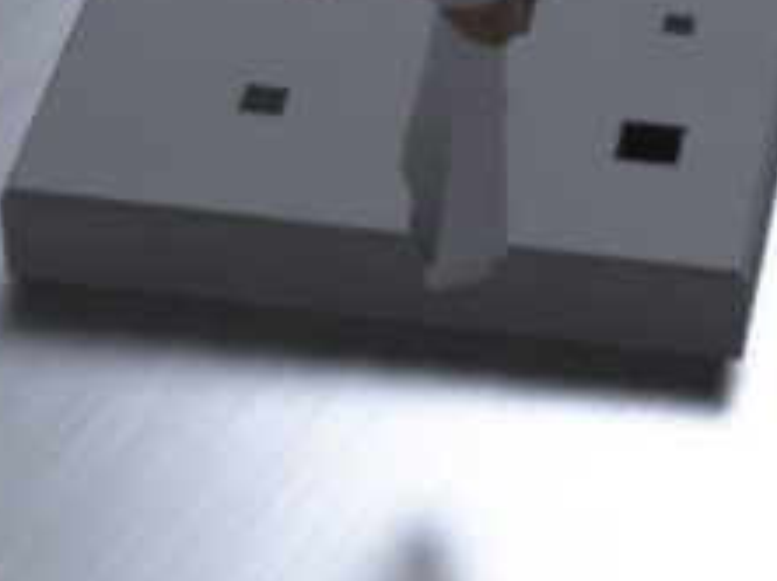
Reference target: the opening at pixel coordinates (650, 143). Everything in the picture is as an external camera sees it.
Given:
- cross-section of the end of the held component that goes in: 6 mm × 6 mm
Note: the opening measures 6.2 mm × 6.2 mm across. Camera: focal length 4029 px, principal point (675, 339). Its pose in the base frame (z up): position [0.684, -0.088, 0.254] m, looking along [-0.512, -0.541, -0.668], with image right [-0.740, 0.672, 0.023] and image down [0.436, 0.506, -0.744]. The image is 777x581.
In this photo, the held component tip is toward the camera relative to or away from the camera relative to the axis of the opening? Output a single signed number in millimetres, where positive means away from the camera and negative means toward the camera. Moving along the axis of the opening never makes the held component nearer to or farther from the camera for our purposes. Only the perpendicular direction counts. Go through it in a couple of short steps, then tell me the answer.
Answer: Lower end at (446, 277), opening at (650, 143)
Gap along the axis ≈ 4.5 mm
Pushed straight in, it lands at (447, 314)
Its miss has a component of 171.9 px toward the camera
Scale that way ≈ 6.92 px/mm
Offset = 171.9 / 6.92 = 24.8 mm
=> -24.8

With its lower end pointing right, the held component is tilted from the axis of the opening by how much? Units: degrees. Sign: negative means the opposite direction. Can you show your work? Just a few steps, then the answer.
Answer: Lower end at (446, 277)
30 mm back along its center line: (470, 41)
If it were straight, that would be at (441, 12)
The difference has a component of 29.9 px right
At about 11.77 px/mm, that's 29.9 / 11.77 = 2.5 mm
Its rear end leans asin(2.5 / 30) = 5° that way, so its lower end points left
=> -5

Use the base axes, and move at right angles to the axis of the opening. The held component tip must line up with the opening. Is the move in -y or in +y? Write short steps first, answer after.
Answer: Move right ≈ 18.9 mm, along [-0.75, 0.66, 0.00]
Move away from the camera ≈ 24.8 mm, along [-0.66, -0.75, 0.00]
y: 18.9 × 0.66 + 24.8 × -0.75 = -6.1 mm
=> -y

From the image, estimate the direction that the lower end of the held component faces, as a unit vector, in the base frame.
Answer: [-0.02, -0.15, -0.99]

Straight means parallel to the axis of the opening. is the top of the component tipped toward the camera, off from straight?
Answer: yes

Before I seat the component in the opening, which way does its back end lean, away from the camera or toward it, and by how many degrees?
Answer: Toward the camera, by 7 degrees.

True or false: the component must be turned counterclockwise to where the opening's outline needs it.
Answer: False

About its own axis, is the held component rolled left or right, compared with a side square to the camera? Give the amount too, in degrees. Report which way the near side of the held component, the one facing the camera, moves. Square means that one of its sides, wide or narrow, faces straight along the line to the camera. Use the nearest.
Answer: 19 deg right

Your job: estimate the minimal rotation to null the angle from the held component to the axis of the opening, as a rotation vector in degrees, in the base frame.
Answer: [8, -1, 0]

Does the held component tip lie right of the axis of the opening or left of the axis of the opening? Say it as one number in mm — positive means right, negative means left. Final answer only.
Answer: -18.9

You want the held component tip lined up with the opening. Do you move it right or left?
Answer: Right

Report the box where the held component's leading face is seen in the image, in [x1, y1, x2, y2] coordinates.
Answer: [426, 262, 467, 292]

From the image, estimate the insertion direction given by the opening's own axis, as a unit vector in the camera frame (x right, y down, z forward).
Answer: [-0.02, 0.74, 0.67]
